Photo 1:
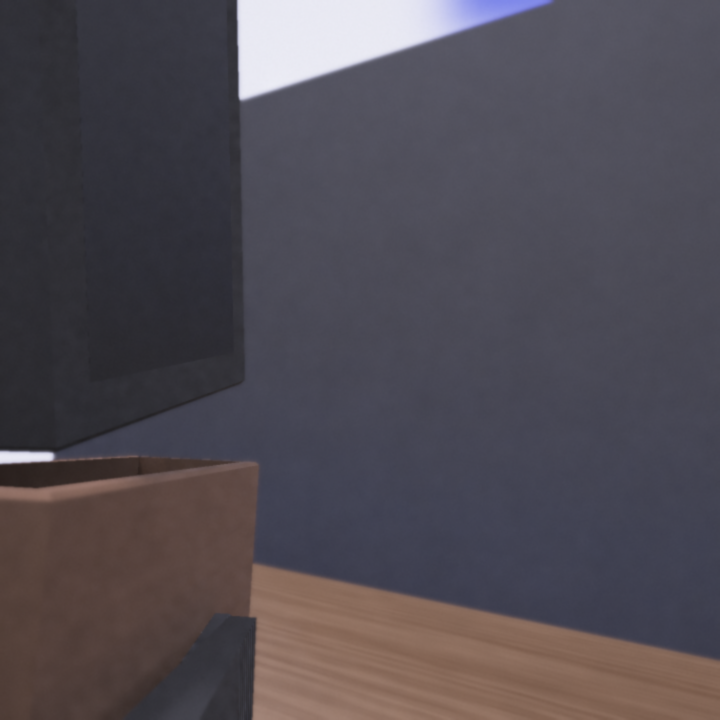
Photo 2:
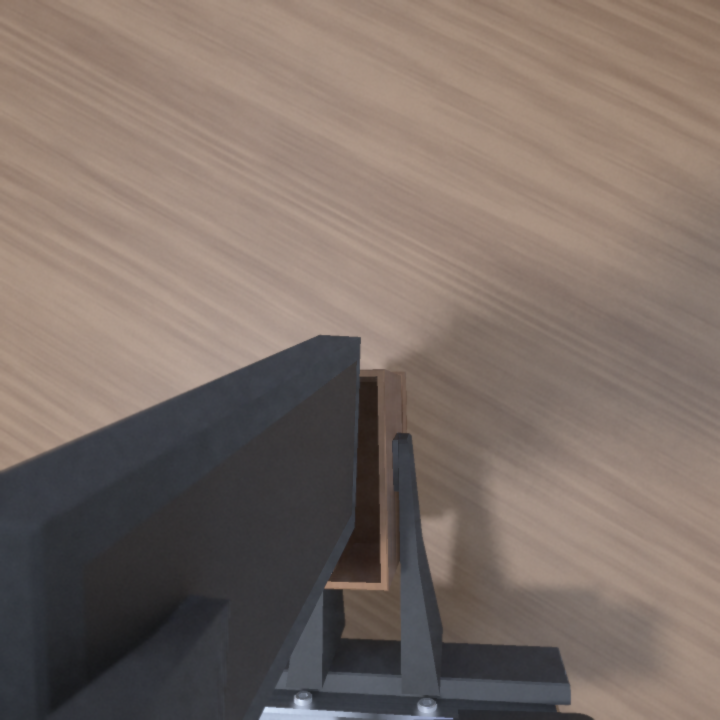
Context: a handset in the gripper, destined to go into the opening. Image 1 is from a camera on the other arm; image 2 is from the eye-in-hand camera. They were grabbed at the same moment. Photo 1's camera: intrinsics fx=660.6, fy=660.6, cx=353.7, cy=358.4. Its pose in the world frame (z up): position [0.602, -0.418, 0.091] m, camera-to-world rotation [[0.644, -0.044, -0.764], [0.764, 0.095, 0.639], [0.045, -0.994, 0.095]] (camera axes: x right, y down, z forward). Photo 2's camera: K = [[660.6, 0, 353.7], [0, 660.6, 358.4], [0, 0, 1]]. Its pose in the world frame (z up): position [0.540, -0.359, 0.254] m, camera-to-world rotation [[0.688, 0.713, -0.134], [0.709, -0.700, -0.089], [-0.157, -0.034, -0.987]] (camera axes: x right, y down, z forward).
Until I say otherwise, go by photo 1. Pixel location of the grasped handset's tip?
[138, 407]

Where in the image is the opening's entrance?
[109, 466]

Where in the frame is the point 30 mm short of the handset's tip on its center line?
[129, 137]

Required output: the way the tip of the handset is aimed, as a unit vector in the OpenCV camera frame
[0.01, 1.00, 0.08]

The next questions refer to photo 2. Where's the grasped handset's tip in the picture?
[337, 432]

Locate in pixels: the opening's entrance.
[352, 478]

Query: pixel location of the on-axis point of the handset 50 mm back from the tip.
[275, 502]

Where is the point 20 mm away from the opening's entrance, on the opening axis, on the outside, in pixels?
[337, 488]

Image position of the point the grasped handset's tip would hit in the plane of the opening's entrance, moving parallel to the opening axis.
[342, 430]

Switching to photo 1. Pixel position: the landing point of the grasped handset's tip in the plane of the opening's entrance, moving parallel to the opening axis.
[133, 461]

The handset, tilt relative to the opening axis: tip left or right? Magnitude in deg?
Right, 7 degrees

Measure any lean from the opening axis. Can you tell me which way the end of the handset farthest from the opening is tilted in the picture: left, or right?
Left

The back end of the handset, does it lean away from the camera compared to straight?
No

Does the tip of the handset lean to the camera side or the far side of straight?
It leans to the far side, by 10°.

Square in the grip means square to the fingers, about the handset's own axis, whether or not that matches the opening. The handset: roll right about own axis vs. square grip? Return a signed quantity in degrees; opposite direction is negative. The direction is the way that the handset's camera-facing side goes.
1

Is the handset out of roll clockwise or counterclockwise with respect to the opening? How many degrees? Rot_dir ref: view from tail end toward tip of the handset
Clockwise, 5 degrees

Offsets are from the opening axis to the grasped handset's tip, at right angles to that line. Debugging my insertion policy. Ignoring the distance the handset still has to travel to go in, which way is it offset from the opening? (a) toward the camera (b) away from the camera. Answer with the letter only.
b

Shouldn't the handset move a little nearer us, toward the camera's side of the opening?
Yes
